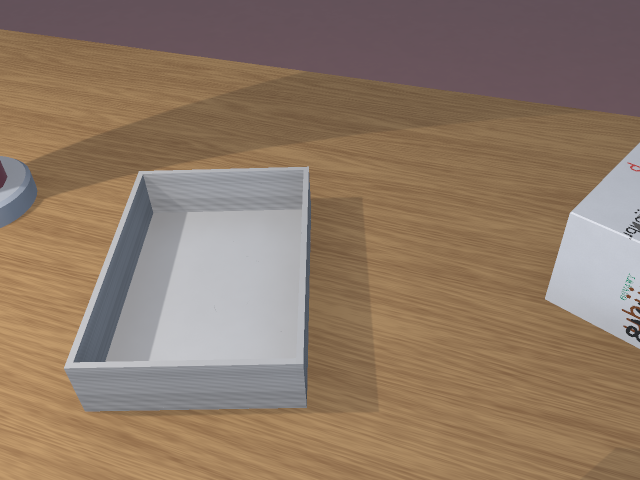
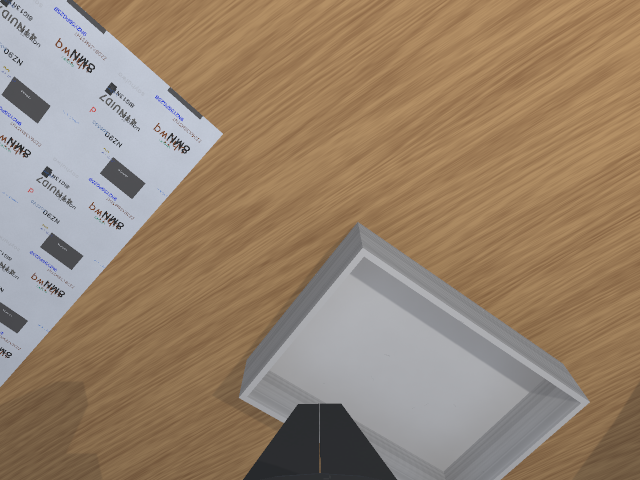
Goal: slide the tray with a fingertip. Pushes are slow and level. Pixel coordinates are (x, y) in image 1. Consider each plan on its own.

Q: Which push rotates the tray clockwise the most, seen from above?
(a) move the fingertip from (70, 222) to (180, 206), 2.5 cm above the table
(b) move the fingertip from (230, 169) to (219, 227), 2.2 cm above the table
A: (a)

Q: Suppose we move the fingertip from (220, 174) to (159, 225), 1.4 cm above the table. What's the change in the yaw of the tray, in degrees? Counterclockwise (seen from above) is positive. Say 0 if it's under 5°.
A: 21

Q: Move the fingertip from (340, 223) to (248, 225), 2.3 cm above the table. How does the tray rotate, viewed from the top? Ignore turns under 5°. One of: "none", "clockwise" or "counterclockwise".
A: counterclockwise

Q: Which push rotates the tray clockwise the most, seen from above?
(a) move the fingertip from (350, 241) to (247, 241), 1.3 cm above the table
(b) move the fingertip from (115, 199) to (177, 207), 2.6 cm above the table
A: (b)

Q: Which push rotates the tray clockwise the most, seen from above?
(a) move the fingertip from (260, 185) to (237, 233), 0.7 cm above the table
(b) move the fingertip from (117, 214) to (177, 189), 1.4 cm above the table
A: (b)

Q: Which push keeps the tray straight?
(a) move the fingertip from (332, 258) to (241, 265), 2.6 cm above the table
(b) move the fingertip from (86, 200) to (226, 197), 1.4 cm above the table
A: (a)

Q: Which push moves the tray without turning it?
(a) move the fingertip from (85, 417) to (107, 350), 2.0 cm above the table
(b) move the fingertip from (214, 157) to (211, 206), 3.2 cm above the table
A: (b)
